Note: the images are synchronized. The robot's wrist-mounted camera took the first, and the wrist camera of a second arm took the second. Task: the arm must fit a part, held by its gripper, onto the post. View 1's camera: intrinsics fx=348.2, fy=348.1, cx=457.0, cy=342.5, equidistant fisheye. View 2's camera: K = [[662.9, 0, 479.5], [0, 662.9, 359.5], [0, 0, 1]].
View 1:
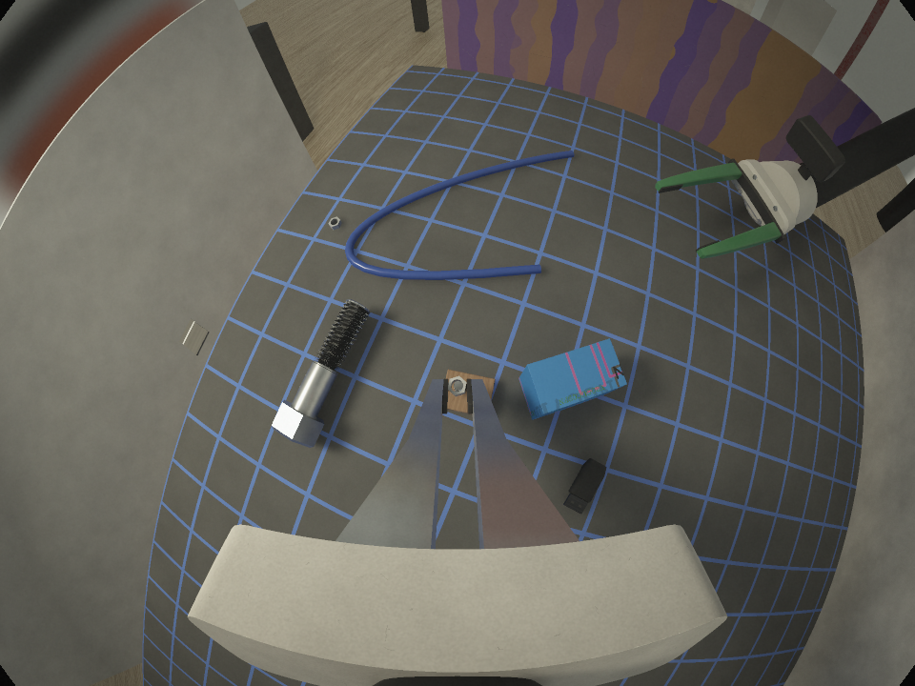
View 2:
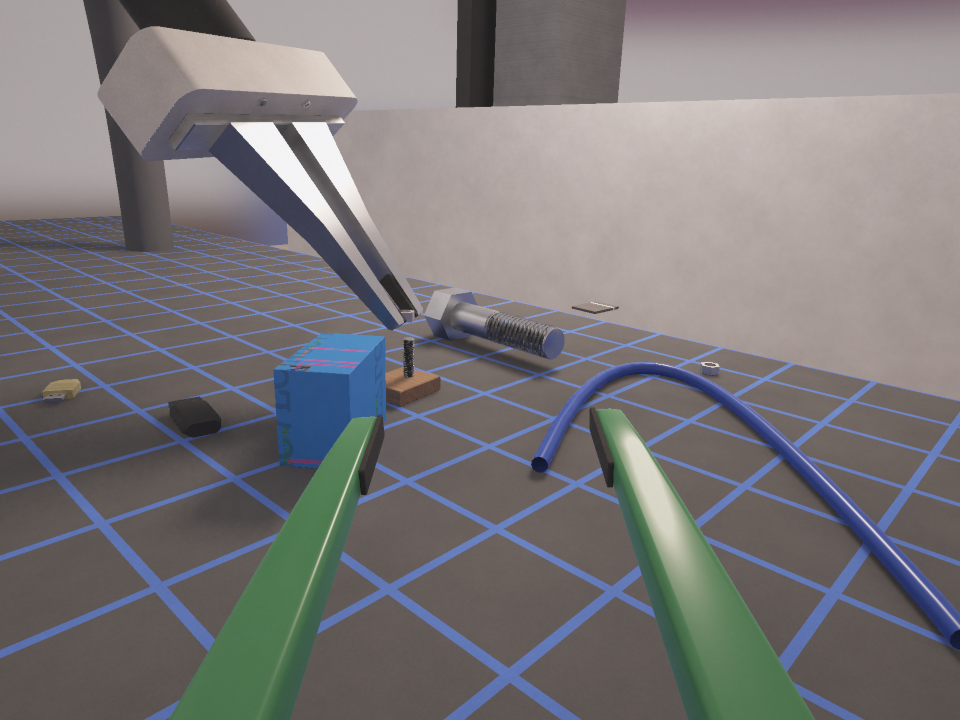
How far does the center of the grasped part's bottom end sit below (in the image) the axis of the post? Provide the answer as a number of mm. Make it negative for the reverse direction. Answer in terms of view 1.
2.7
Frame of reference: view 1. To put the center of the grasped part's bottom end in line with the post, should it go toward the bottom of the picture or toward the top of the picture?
up
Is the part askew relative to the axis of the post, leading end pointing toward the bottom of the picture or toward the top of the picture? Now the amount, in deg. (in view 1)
0°
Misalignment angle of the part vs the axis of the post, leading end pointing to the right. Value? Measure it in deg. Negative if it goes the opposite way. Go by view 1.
3
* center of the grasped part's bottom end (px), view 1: (457, 387)
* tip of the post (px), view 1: (458, 385)
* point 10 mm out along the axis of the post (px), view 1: (457, 382)
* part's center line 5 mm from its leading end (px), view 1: (456, 385)
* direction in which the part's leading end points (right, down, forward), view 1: [0.11, 0.30, 0.95]
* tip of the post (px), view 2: (408, 338)
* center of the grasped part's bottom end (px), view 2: (403, 320)
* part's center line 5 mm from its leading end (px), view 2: (404, 311)
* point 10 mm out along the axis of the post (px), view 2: (408, 319)
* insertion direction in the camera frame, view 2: [-0.03, 0.95, 0.30]
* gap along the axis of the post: 8.9 mm
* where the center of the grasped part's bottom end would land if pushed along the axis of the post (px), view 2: (403, 337)
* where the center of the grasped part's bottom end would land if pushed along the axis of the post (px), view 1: (458, 389)
